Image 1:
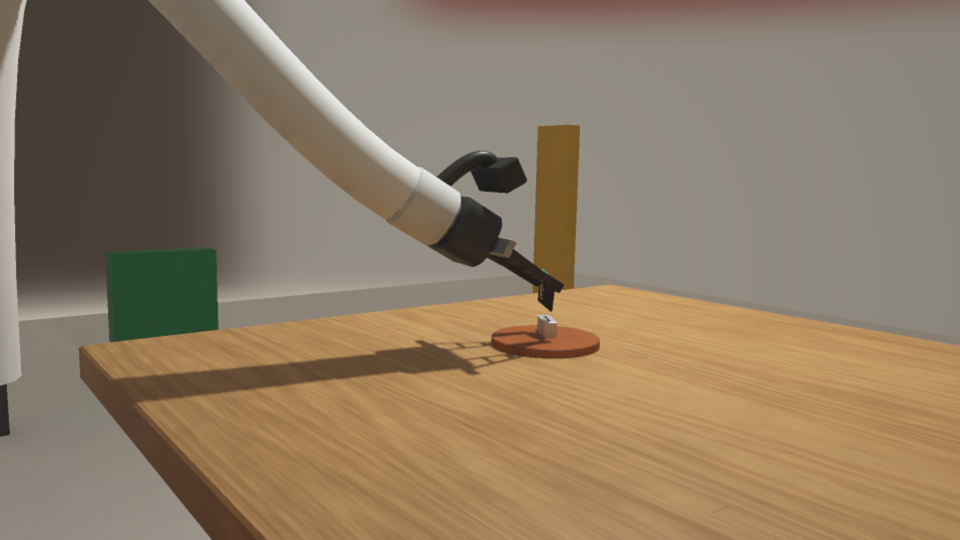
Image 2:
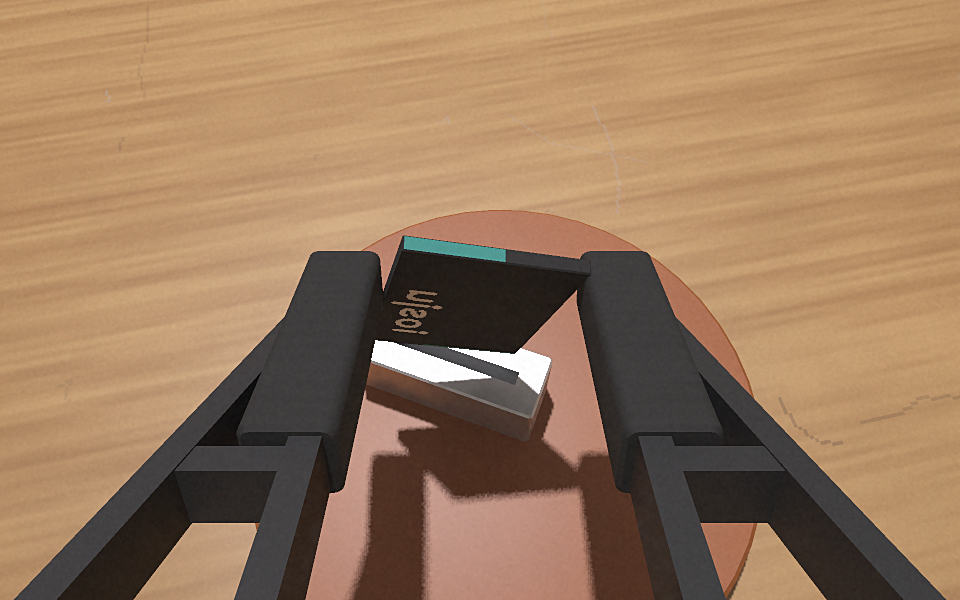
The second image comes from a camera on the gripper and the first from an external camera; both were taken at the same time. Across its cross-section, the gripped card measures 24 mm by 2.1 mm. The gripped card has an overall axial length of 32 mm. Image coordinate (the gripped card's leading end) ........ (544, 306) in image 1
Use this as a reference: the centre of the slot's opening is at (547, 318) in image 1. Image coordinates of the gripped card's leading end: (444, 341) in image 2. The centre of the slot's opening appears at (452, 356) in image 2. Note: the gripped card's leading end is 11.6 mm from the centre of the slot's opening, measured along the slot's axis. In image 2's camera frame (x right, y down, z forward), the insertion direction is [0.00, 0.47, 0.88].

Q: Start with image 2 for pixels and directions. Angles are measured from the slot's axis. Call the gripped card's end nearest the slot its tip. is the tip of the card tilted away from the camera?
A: yes
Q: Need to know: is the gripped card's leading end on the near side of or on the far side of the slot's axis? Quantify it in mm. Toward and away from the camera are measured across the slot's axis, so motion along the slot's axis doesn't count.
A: Near side, 2 mm
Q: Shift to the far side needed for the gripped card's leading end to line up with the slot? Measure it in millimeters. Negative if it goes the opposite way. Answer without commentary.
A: 2
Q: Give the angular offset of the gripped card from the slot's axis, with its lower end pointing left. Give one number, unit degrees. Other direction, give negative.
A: 14.4
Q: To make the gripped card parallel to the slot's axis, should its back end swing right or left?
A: Left
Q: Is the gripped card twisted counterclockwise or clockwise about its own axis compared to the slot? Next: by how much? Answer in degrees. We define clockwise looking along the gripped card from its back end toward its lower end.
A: Counterclockwise, 20.5°
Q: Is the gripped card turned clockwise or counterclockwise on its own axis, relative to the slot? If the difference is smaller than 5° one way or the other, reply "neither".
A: Counterclockwise
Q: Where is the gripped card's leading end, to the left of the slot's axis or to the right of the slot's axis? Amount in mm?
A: Left, 1 mm
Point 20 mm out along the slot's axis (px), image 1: (547, 297)
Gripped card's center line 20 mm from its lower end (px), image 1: (547, 286)
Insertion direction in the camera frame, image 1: [-0.02, 0.99, 0.13]
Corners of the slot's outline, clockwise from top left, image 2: (392, 328), (519, 372), (514, 385), (386, 340)
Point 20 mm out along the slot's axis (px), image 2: (447, 304)
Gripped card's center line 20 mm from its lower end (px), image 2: (475, 293)
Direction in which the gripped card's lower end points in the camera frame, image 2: [-0.26, 0.38, 0.89]
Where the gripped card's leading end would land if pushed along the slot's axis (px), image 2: (446, 368)
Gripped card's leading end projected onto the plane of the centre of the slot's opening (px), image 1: (544, 318)
